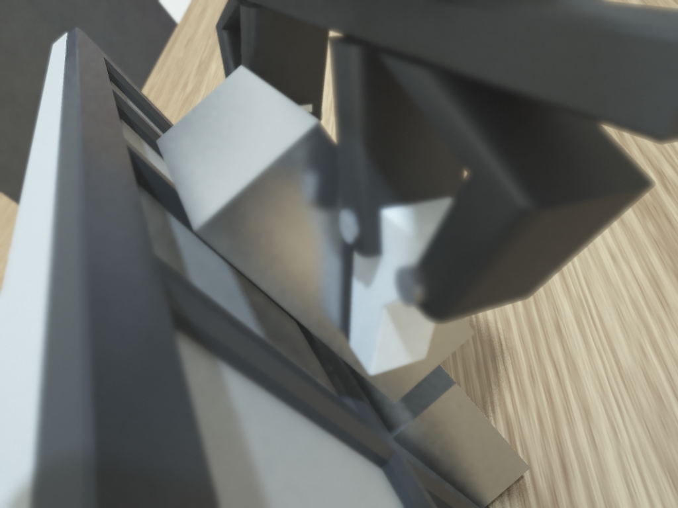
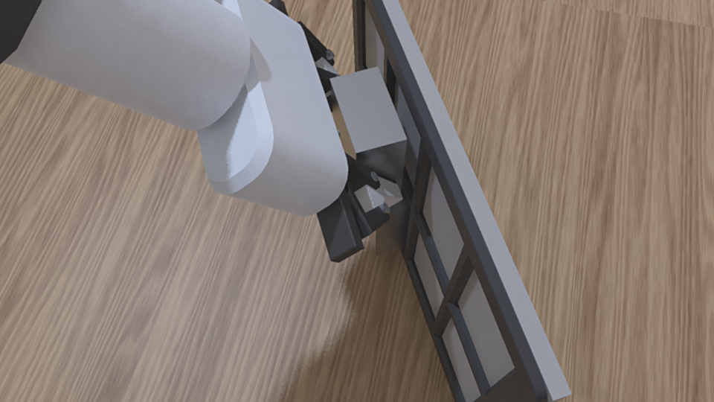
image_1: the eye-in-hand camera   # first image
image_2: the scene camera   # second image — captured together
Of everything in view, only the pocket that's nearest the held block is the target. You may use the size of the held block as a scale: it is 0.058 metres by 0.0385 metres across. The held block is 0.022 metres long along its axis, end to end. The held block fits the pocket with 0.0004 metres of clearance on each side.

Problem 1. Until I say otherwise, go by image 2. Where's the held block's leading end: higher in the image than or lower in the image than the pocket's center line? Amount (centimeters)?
0.00 cm
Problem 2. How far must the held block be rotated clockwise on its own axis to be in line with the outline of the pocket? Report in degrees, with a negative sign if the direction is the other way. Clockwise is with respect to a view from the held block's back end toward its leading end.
0.0
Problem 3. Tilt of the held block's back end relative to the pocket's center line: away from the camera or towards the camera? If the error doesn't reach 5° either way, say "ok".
ok
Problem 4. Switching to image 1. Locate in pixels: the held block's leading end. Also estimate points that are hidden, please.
(279, 276)
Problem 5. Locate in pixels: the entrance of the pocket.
(259, 293)
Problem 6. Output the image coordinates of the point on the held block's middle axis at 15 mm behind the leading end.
(336, 225)
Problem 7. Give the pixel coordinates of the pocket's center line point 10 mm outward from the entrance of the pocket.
(298, 260)
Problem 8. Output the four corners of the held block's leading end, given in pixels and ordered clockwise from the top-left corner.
(156, 141), (321, 299), (394, 403), (194, 231)
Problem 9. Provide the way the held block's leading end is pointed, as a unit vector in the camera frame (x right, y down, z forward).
[-0.75, 0.66, 0.01]
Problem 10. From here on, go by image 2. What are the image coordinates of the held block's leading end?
(389, 138)
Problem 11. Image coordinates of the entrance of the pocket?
(400, 135)
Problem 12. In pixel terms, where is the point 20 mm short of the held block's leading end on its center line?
(348, 149)
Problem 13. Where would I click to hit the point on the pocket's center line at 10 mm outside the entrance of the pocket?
(379, 141)
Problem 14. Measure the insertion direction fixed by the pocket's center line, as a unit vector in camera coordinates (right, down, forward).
[0.96, -0.27, 0.11]
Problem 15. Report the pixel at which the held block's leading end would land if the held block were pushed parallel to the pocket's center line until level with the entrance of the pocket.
(400, 135)
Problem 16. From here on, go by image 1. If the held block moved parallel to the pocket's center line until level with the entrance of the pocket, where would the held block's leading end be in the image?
(259, 293)
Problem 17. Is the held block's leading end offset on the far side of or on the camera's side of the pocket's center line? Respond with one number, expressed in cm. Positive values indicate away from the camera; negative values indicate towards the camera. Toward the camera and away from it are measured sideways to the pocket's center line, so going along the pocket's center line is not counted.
0.00
